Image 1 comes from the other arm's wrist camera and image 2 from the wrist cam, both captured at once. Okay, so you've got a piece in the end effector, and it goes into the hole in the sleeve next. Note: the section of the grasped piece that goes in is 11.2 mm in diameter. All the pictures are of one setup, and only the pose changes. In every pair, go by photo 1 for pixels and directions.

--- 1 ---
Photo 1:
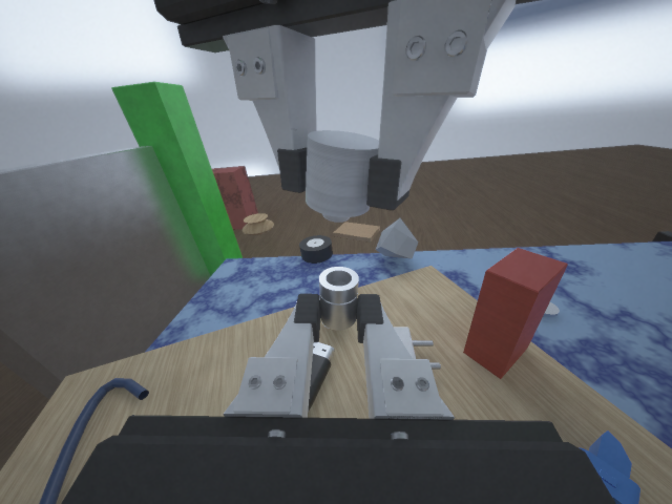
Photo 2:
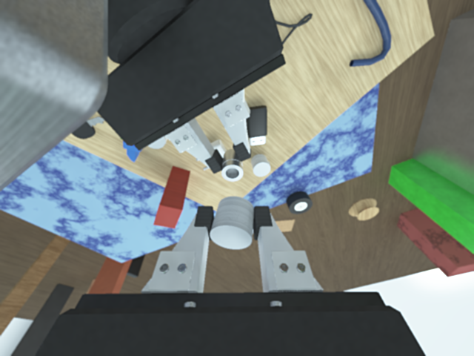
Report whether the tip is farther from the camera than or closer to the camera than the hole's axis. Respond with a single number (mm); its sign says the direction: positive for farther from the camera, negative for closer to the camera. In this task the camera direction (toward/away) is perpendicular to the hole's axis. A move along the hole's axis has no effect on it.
5.2
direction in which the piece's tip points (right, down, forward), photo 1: [-0.11, 0.79, 0.60]

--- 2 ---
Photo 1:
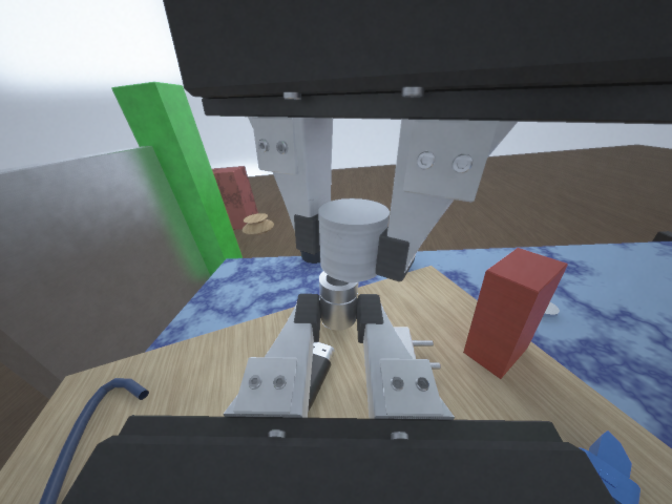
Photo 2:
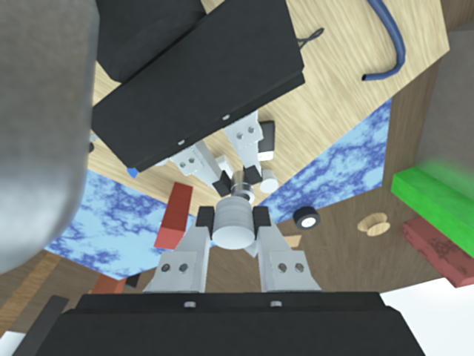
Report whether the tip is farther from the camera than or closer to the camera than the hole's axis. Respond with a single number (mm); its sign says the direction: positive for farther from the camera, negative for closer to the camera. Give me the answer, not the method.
-4.1
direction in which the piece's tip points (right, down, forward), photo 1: [0.00, 0.86, 0.52]

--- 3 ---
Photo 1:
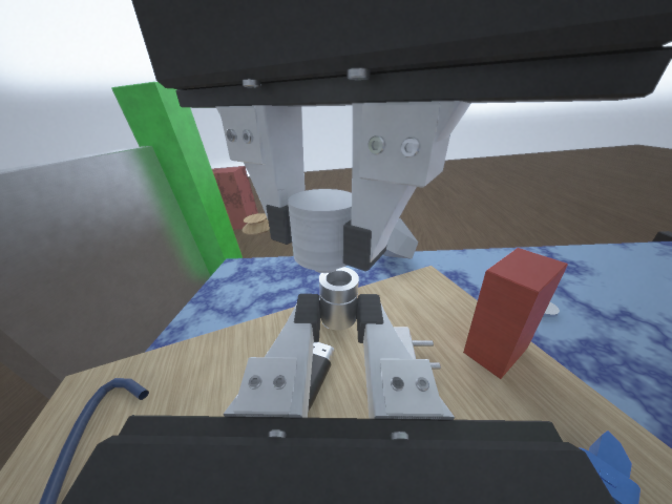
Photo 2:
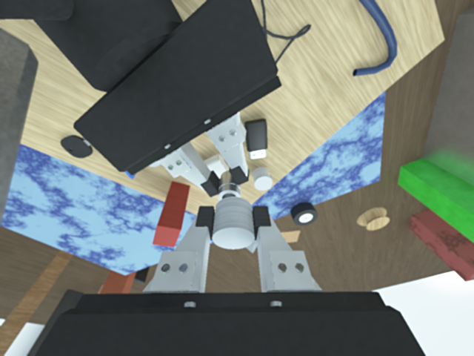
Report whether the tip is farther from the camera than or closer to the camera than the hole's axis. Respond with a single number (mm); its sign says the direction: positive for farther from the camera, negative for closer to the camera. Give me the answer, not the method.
-2.5
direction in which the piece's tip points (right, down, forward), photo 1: [0.00, 0.86, 0.50]
